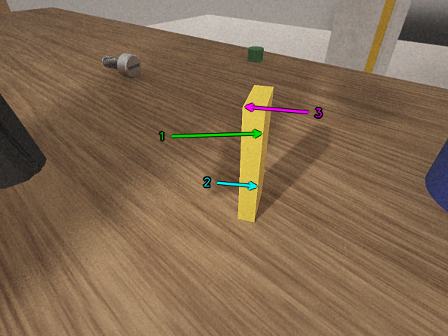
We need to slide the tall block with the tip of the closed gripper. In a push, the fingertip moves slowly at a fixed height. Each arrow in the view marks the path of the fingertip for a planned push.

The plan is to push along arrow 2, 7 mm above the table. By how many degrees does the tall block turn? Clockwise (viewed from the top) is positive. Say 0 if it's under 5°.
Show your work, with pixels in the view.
The push goes from (217, 182) to (255, 186).
In the view, it goes mostly right.
The center of mass is at (254, 158). Projected to the push's height, it's at (250, 198).
The push's line passes above the center of mass.
Pushing right, above the center of mass, turns it clockwise.
Answer: 39
